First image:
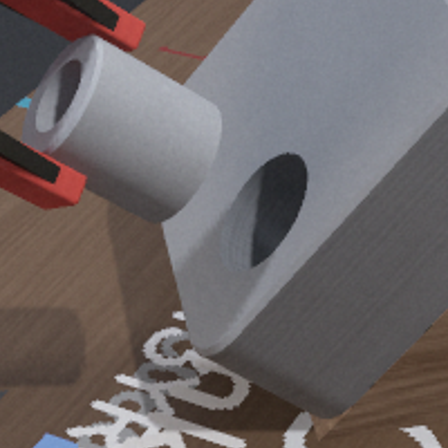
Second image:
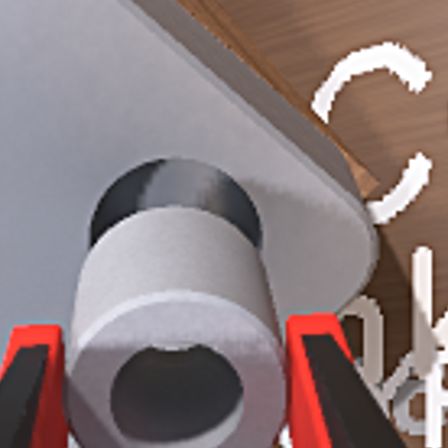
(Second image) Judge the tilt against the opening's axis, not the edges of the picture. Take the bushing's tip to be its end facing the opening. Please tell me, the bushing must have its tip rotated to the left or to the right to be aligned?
To the right.
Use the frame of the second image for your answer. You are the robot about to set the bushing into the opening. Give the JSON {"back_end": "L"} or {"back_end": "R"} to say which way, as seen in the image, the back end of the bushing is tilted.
{"back_end": "R"}
